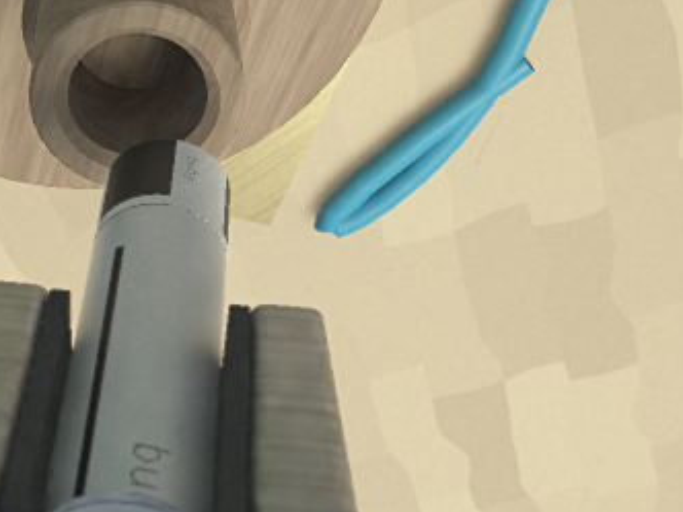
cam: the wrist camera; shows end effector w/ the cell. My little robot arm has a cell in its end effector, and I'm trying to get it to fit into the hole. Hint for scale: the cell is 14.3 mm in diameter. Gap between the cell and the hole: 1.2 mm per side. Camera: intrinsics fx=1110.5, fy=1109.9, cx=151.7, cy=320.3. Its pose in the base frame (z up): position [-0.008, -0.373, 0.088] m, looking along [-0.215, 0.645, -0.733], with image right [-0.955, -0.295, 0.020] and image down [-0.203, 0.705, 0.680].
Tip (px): [167, 190]
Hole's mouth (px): [137, 103]
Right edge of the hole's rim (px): [208, 100]
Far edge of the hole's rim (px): [140, 162]
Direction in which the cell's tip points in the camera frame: [0.08, -0.67, 0.74]
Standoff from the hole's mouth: 10.5 mm
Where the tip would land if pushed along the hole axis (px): [164, 139]

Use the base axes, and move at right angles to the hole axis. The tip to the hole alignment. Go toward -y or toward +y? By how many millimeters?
3.8 mm -y

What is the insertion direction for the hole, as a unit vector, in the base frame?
[0.00, 0.00, -1.00]

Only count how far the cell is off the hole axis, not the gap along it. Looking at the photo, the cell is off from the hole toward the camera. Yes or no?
No

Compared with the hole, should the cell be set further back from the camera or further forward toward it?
Further forward

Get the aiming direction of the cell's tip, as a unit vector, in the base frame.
[-0.10, -0.02, -0.99]

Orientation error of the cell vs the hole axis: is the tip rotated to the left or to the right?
Right

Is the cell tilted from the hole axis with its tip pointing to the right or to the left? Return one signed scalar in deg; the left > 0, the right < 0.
-6

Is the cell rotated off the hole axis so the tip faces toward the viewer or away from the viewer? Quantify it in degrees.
1 deg away

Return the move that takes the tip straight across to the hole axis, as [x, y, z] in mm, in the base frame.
[4.6, -3.8, 0.0]
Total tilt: 6 deg
